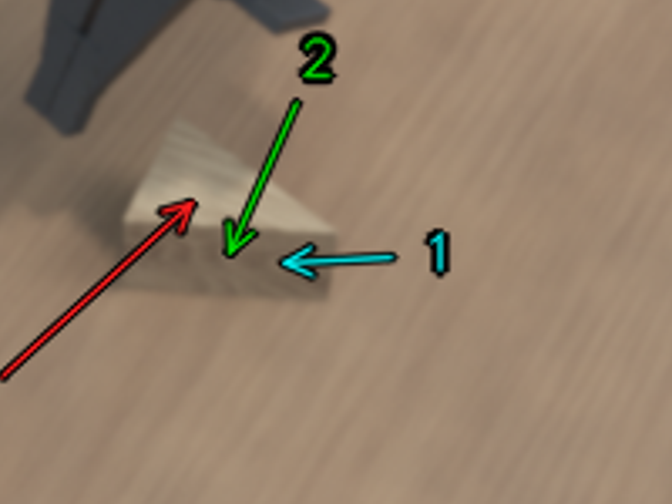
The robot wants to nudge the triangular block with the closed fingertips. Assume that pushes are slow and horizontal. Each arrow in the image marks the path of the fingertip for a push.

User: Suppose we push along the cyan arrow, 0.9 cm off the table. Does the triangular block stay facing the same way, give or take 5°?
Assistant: No

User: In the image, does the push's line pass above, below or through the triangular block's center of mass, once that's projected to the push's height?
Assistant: Below it

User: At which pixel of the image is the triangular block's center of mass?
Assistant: [210, 223]

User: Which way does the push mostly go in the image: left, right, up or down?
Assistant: left

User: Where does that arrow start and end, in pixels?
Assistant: From [392, 257] to [284, 263]
